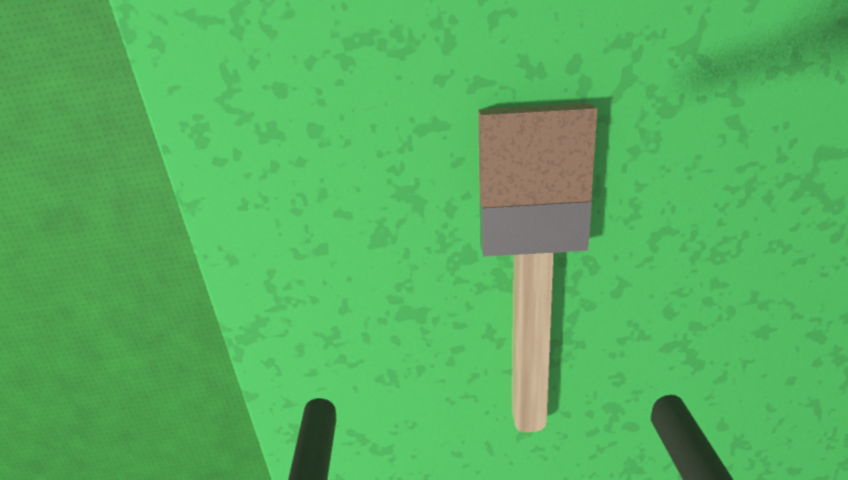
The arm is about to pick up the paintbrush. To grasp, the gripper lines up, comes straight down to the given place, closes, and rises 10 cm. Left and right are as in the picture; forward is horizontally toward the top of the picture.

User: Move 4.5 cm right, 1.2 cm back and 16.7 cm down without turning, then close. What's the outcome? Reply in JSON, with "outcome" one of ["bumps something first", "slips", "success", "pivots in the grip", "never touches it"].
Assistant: {"outcome": "success"}
